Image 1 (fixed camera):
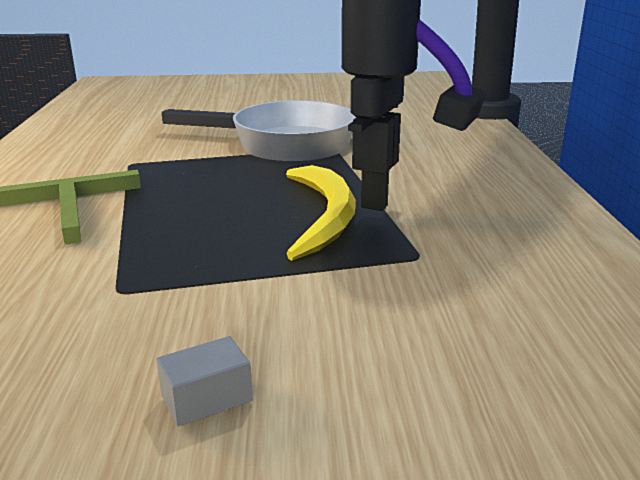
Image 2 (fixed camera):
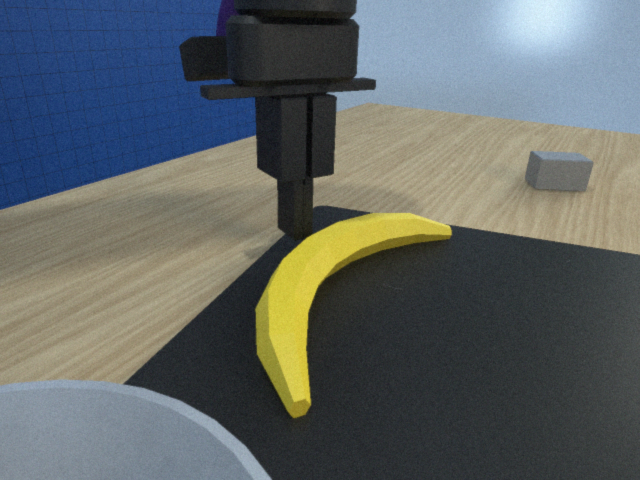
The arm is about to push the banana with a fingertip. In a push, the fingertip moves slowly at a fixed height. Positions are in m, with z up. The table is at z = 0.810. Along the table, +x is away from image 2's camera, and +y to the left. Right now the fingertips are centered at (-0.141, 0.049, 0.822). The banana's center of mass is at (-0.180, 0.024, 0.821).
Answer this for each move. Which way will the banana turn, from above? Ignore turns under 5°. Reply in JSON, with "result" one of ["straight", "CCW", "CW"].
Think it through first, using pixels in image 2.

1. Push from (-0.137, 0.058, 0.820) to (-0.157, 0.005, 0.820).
Center of mass: (335, 264)
Path: (280, 232) to (363, 248)
Looking along the push, its line passes 0.028 m left of the center of mass.
Pushing on the left turns it clockwise.
Answer: {"result": "CW"}
